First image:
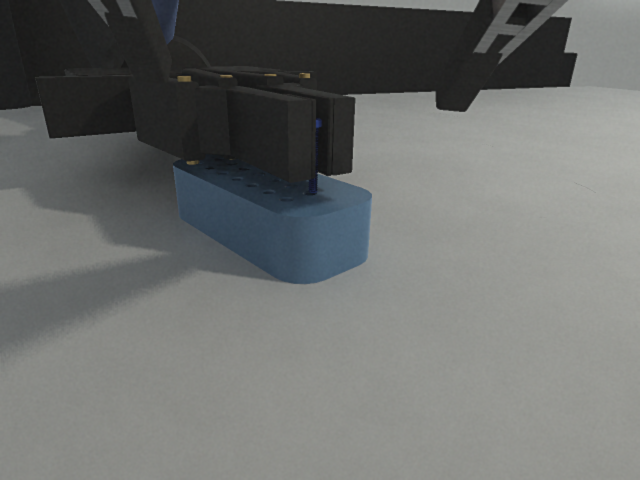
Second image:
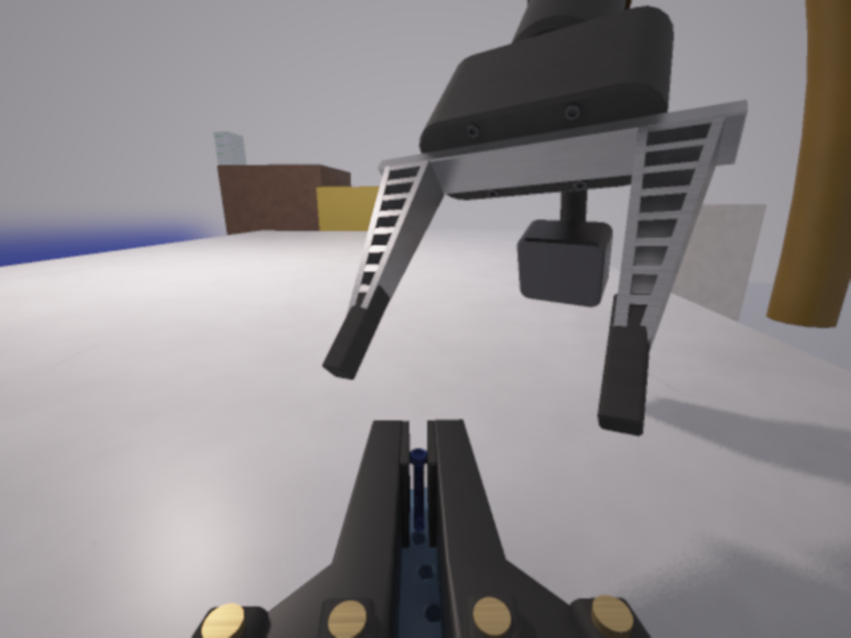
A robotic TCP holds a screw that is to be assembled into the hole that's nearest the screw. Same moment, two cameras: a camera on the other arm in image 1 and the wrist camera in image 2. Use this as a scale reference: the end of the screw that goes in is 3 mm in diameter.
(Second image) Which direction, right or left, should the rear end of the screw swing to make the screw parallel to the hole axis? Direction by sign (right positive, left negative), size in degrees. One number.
0

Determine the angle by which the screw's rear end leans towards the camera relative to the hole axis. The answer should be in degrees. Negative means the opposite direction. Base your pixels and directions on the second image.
0

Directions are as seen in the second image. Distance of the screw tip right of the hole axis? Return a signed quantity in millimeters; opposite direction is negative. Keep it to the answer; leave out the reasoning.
0.1

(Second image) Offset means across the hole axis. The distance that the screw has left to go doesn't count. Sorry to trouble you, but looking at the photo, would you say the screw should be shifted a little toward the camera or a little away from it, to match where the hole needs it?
toward

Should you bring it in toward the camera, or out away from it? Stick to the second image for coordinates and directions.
In toward the camera
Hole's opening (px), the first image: (309, 193)
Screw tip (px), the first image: (312, 191)
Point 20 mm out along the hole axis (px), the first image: (310, 130)
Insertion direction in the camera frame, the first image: [-0.02, 0.91, 0.41]
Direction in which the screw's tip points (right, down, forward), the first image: [-0.02, 0.91, 0.41]
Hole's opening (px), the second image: (419, 537)
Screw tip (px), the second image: (419, 527)
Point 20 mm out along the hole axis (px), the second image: (418, 471)
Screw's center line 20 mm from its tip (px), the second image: (418, 462)
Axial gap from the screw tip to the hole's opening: 1.1 mm
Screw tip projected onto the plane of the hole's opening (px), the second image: (419, 530)
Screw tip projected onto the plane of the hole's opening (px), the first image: (312, 194)
